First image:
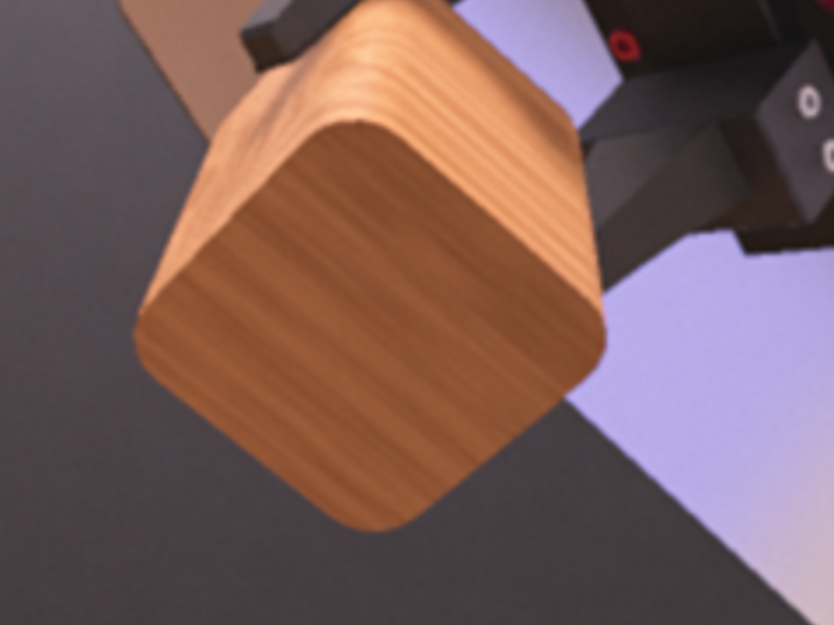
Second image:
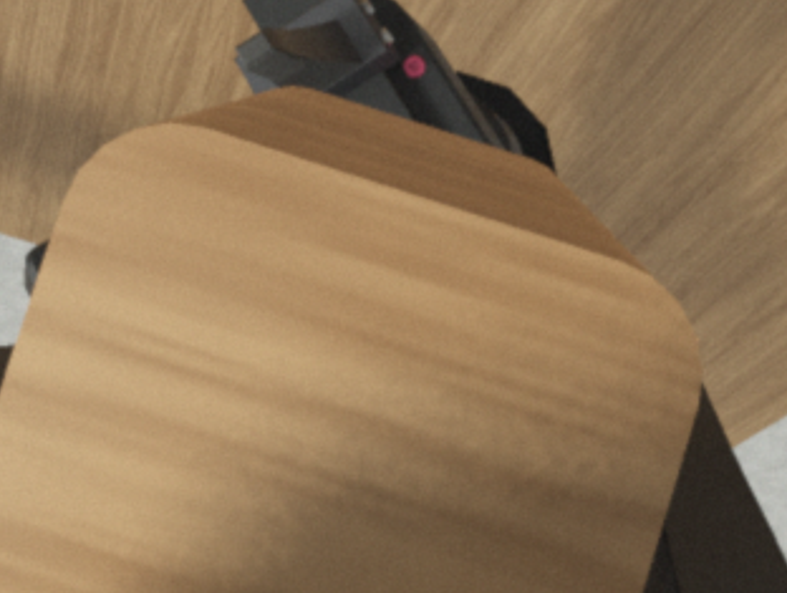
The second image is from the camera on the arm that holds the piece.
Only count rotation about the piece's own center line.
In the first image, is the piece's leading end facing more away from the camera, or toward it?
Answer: Toward
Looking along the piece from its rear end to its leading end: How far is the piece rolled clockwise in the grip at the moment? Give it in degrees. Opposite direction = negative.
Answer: 19
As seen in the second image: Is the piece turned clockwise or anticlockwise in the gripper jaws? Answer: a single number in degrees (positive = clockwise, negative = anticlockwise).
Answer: 19
